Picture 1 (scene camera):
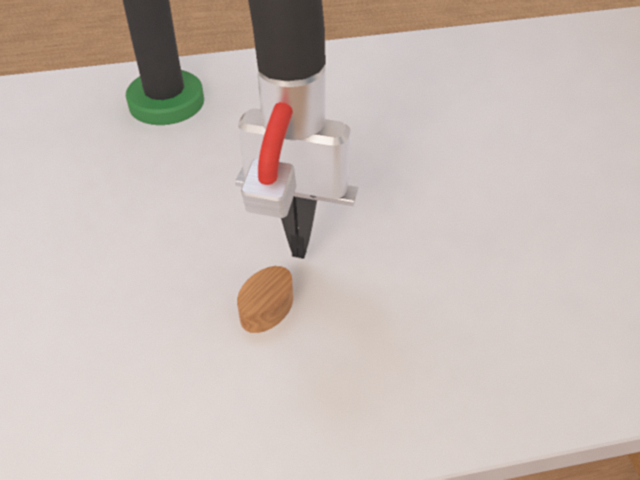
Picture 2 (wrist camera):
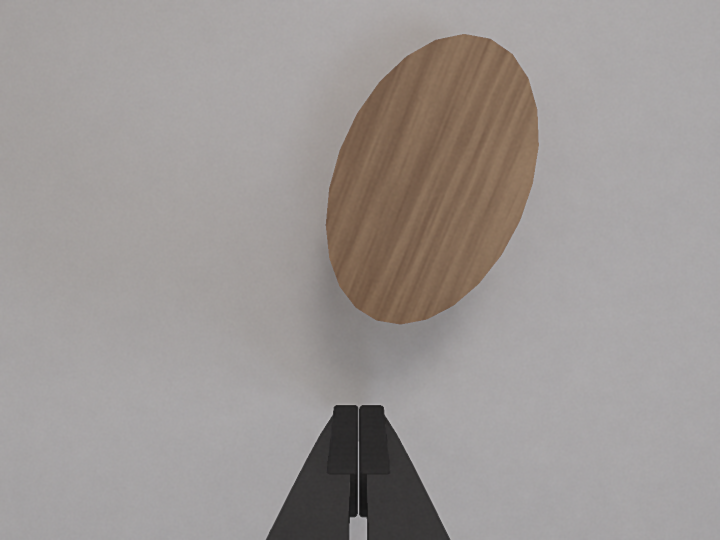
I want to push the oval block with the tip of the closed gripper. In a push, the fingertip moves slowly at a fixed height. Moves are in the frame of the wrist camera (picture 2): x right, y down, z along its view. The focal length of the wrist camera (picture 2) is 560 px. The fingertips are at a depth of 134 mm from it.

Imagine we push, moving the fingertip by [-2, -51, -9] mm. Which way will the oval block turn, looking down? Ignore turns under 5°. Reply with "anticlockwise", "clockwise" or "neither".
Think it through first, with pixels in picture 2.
The push goes from [358, 423] to [348, 204].
In picture 2, it goes mostly up.
The center of mass is at [423, 183].
The push's line passes left of the center of mass.
Pushing up, left of the center of mass, turns it clockwise.
Answer: clockwise
